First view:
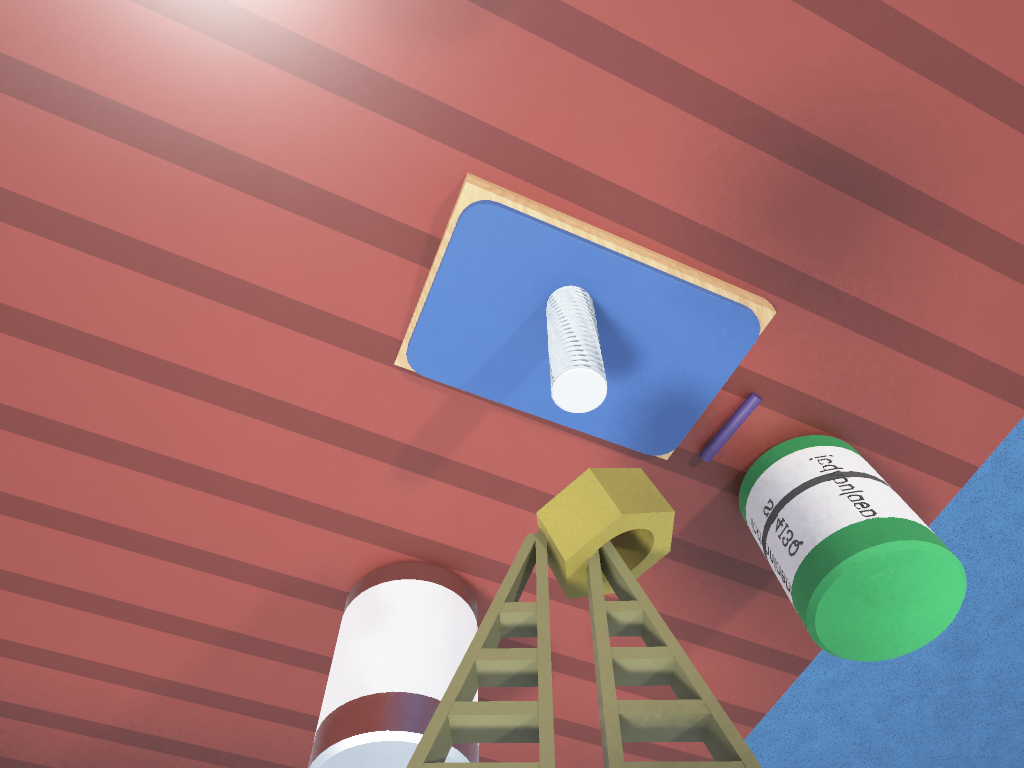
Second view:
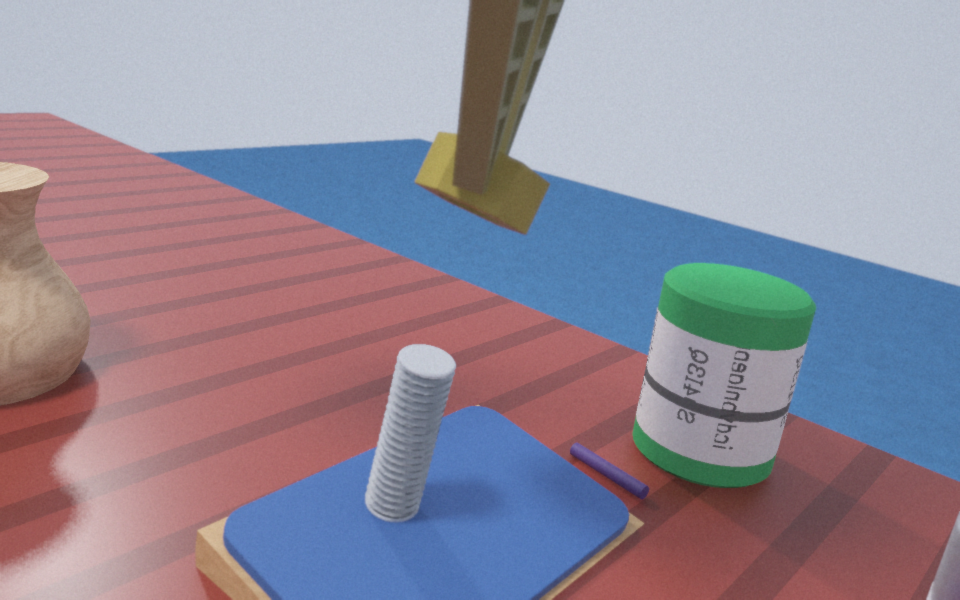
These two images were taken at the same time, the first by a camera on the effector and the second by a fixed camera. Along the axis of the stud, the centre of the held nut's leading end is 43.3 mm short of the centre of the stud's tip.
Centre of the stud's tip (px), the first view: [579, 392]
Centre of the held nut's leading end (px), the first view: [589, 509]
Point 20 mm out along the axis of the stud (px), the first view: [584, 438]
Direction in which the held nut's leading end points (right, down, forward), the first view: [-0.41, -0.59, 0.69]
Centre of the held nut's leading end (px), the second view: [469, 209]
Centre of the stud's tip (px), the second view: [427, 359]
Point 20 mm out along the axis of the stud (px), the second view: [444, 292]
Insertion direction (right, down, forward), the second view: [-0.24, 0.88, 0.42]
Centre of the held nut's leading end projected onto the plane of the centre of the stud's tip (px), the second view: [431, 361]
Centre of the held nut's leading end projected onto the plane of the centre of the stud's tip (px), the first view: [577, 395]
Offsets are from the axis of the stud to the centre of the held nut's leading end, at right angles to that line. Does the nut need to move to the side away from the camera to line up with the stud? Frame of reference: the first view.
No
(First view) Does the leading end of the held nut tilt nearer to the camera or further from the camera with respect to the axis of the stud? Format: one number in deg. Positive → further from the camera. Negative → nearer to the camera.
-10
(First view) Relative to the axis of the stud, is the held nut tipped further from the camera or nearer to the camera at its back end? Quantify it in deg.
Further, 10 deg
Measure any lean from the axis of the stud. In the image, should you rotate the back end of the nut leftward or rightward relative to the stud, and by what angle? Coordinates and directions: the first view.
Leftward, 24°
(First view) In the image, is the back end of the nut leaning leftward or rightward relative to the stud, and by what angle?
Rightward, 24°
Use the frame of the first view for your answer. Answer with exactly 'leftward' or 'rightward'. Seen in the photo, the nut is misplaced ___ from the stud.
leftward
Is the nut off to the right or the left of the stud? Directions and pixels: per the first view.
It's off to the left.
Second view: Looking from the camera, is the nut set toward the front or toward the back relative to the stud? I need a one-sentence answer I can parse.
It is set toward the front.
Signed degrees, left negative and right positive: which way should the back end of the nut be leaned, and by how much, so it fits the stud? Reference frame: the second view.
-11°
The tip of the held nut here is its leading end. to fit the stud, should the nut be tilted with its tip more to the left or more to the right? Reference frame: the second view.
right
